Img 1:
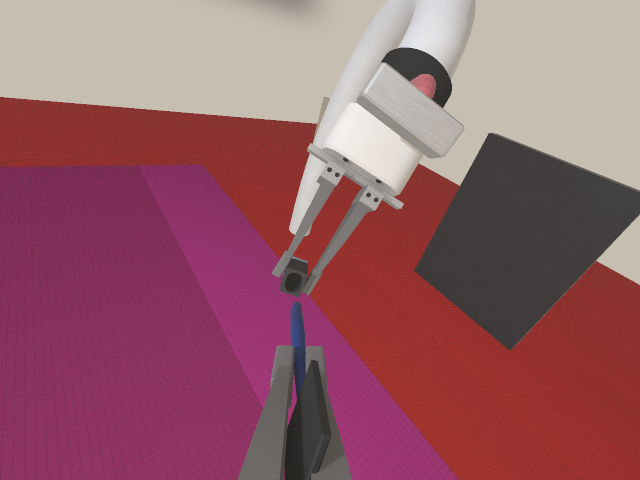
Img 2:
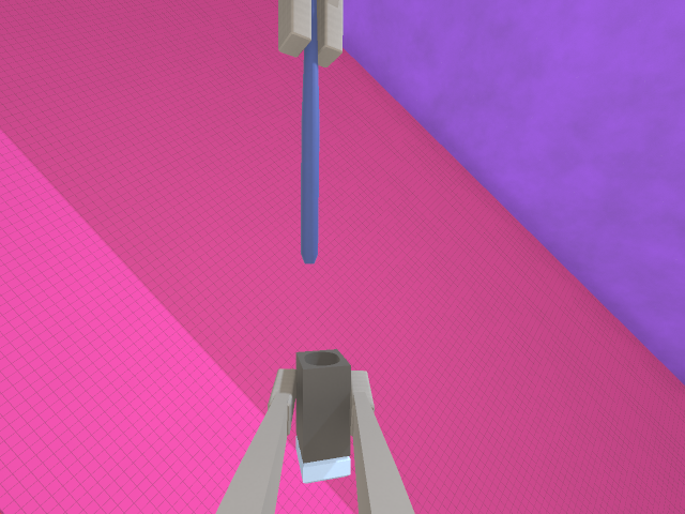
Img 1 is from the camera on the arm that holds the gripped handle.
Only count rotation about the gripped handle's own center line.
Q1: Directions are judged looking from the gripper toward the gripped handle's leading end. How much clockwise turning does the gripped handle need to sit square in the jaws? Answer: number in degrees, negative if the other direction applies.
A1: -17

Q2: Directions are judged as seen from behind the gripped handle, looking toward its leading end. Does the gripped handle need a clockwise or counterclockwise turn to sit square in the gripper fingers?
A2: counterclockwise

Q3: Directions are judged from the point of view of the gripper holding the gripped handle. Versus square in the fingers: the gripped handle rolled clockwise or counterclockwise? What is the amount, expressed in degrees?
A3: 17° clockwise

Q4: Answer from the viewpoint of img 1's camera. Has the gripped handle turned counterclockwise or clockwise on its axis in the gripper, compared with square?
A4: clockwise
